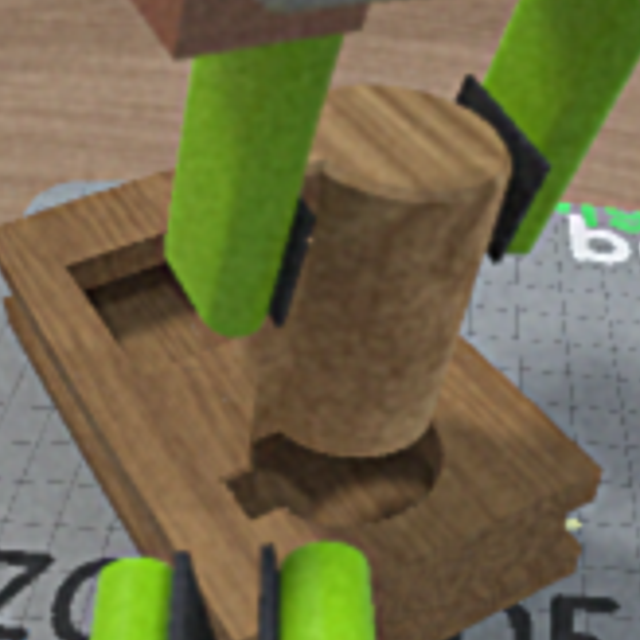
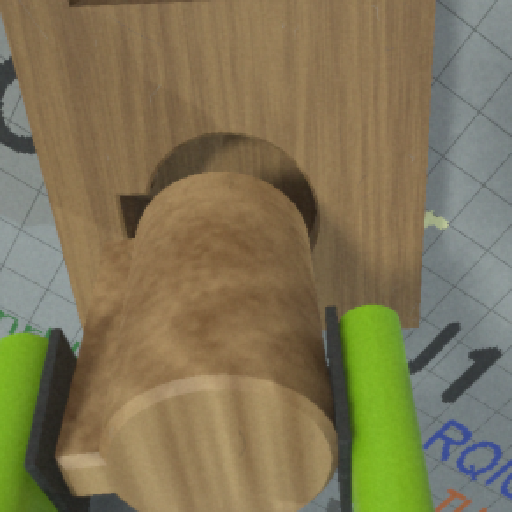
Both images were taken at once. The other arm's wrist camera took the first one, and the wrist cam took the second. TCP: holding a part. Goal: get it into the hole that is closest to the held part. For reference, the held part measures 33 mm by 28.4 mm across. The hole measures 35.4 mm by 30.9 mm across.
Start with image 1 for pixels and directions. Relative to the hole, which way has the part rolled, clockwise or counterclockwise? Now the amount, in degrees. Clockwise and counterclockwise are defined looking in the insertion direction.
1° counterclockwise
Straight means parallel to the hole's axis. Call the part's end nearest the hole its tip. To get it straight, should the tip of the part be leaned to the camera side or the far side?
Lean it 4° to the camera side.
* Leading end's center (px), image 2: [223, 245]
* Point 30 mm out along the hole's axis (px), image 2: [208, 304]
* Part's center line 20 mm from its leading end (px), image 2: [222, 321]
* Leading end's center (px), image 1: [343, 393]
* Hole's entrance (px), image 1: [346, 452]
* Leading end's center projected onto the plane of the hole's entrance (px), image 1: [343, 449]
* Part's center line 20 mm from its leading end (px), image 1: [365, 295]
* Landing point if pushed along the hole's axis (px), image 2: [231, 215]
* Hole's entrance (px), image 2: [231, 218]
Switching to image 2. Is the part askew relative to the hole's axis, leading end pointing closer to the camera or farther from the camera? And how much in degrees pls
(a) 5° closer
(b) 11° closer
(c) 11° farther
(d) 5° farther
a
